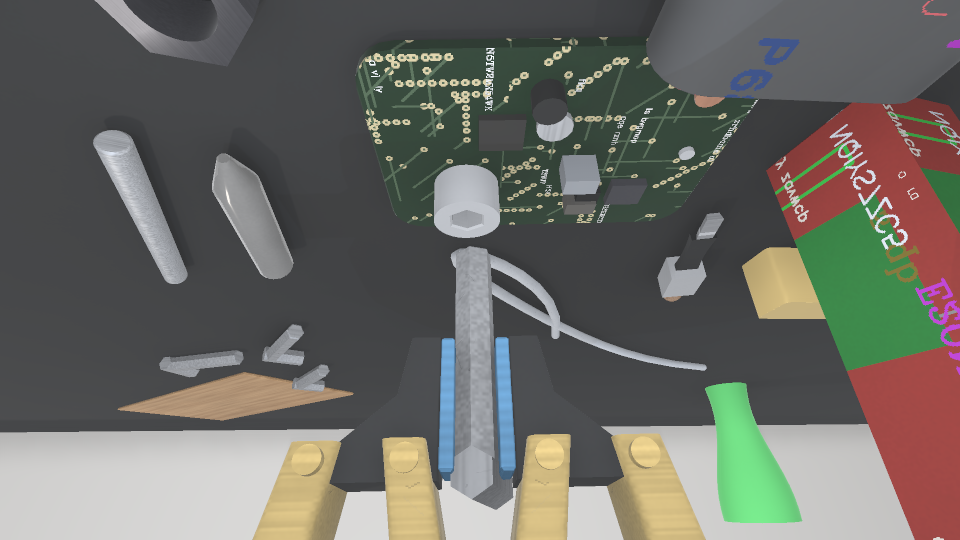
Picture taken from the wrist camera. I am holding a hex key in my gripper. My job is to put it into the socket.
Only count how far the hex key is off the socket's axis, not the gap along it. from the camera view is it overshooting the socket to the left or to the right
to the right
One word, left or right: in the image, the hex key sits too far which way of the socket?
right
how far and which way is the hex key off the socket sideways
1.3 mm right
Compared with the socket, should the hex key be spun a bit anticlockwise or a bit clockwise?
clockwise
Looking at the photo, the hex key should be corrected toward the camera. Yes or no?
No
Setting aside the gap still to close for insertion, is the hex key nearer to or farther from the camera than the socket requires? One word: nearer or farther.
nearer
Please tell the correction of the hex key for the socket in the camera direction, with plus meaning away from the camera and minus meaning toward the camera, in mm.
+3.9 mm
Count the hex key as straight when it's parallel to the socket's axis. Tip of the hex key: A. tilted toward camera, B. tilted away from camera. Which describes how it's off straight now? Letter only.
B
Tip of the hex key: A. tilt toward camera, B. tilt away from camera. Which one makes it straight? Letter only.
A
